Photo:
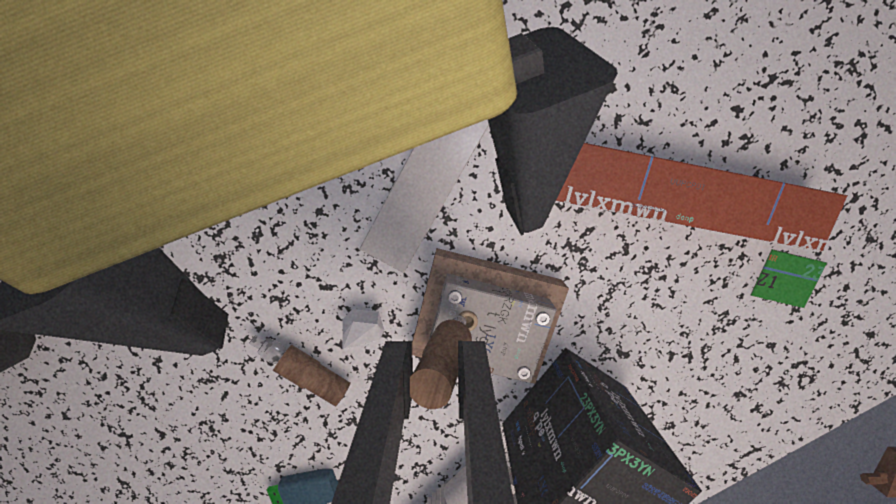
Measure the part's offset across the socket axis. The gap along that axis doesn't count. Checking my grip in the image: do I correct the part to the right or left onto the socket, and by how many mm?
Right, 3 mm

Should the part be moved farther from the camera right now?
Yes

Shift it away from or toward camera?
Away

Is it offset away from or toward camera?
Toward

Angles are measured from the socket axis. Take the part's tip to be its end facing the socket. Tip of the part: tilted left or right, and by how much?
Right by 11°

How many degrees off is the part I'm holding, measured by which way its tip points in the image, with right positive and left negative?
11°

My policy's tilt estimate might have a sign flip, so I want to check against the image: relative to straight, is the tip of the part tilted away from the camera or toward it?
The tip is tilted away from the camera.

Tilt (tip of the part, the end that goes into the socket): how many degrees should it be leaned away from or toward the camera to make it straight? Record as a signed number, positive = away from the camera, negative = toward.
-2°

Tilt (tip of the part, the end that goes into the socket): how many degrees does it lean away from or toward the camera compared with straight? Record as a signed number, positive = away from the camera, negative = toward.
2°
